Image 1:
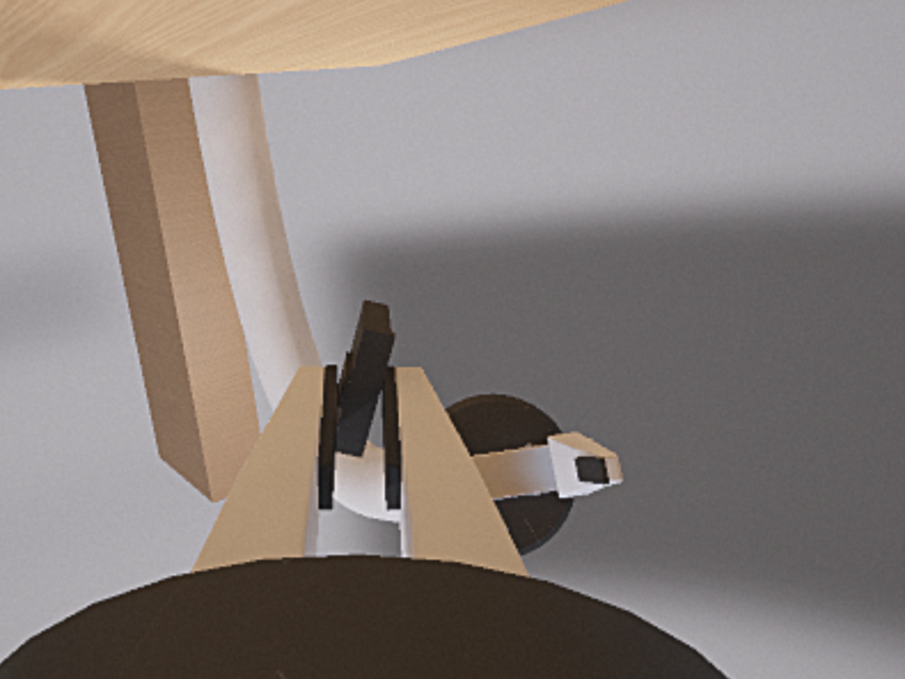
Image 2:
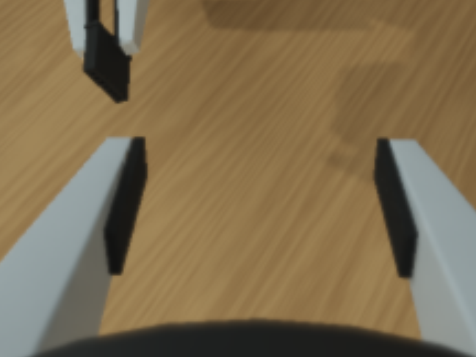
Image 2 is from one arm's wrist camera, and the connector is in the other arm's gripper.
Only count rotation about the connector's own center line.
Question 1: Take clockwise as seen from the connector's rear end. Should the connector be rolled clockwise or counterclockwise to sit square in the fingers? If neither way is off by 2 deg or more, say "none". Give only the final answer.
Counterclockwise
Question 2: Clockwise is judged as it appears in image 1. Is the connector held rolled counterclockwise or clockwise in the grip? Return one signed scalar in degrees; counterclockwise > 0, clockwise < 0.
-13
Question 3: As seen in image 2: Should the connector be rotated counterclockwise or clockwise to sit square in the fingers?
Clockwise
